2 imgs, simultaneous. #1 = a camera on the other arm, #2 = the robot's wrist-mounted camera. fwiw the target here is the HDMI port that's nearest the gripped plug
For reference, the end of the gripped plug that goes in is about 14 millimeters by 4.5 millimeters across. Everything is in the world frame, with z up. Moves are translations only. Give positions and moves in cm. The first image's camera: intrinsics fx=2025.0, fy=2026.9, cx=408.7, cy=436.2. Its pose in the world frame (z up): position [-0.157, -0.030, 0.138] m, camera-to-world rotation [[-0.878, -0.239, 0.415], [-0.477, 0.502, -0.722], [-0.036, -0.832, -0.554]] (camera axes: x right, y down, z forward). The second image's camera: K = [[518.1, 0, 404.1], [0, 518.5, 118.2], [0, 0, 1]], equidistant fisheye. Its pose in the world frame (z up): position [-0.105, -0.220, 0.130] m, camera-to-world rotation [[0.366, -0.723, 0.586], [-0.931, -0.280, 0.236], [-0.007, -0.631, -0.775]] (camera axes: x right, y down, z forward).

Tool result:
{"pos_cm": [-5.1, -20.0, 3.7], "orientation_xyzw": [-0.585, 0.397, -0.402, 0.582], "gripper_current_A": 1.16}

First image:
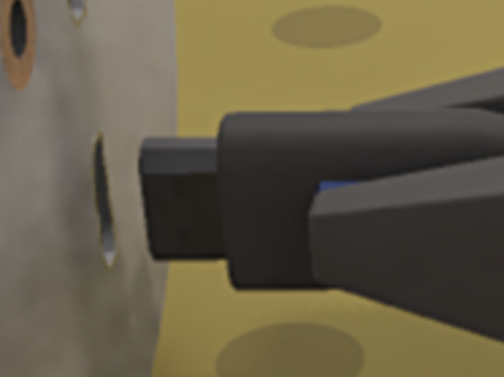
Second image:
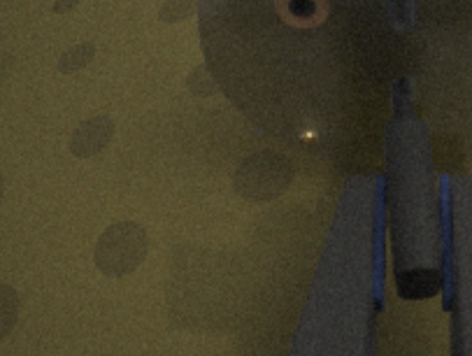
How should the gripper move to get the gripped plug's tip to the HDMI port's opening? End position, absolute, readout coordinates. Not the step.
[-4.6, -19.8, 3.7]
